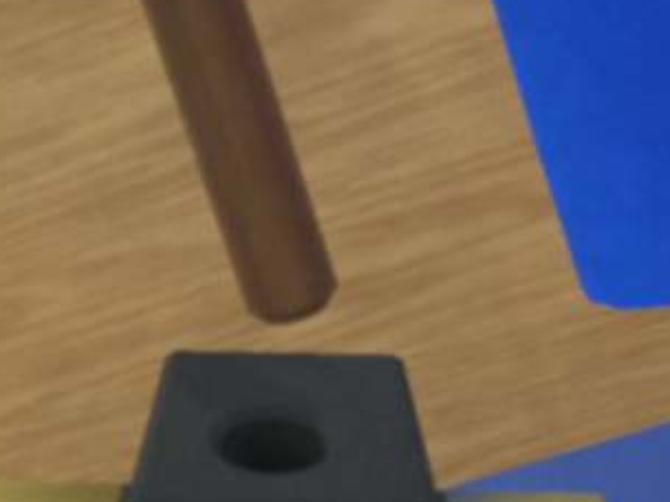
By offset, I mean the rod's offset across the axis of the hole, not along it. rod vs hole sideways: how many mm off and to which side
1.9 mm, right
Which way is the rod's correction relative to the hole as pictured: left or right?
Left
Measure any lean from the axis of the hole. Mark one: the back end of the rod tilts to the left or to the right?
left
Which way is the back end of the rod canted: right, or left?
It's canted left.
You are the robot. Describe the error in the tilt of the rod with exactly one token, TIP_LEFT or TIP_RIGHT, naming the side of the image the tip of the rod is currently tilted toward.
TIP_RIGHT
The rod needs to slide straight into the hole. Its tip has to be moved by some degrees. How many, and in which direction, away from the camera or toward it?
4 degrees, away from the camera.
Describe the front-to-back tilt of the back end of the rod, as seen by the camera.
Leaning away from the camera
